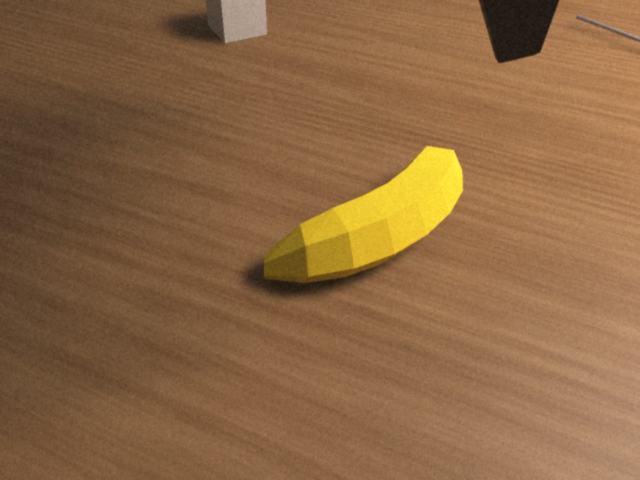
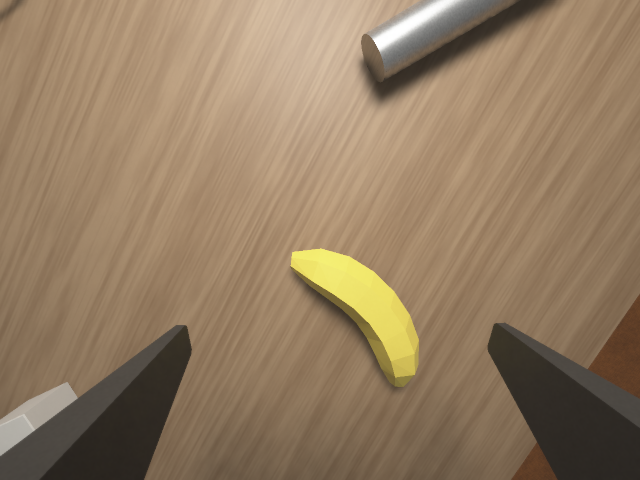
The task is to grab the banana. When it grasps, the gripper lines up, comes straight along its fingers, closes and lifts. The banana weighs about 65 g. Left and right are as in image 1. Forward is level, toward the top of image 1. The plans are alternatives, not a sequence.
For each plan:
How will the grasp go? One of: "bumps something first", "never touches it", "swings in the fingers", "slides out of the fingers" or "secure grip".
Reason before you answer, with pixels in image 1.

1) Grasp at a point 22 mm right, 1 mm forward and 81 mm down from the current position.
Open fingertips: (452, 102) and (513, 237)
Their height above the table: 22 mm
Way in: clear.
Between the pads: nothing. They close 3 mm to the side of it.
Answer: never touches it

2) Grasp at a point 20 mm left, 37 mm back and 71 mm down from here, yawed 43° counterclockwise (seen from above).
Open fingertips: (314, 139) and (520, 255)
Their height above the table: 32 mm
Way in: clear.
Between the pads: nothing. They close 2 mm short of it.
Answer: never touches it

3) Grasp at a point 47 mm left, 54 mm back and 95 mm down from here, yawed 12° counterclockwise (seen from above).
Open fingertips: (308, 182) and (386, 360)
Their height above the table: 8 mm
Way in: clear.
The fingers overlap it by 19 mm from their tips.
Width at the pads: 33 mm
Once gripped, the pads press on it about 10° from head-on.
Weight: about 65 g
Center of mass: (389, 212)
The pads can hold that.
Answer: secure grip

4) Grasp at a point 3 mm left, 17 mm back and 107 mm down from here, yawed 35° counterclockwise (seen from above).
Open fingertips: (354, 169) and (514, 288)
Their height above the table: -4 mm
Way in: a finger hits the table at (343, 166).
Answer: bumps something first
